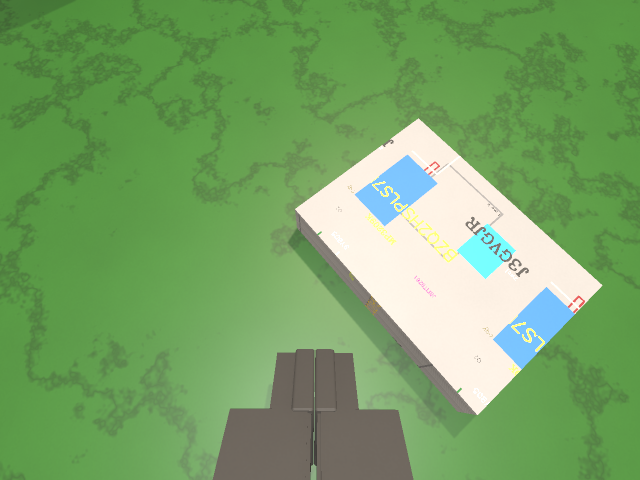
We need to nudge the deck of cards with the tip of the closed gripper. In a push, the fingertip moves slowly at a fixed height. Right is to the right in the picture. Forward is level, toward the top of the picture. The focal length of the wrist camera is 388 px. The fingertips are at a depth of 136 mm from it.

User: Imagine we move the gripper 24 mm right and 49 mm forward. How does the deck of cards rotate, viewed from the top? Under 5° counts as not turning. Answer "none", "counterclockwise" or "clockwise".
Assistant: clockwise
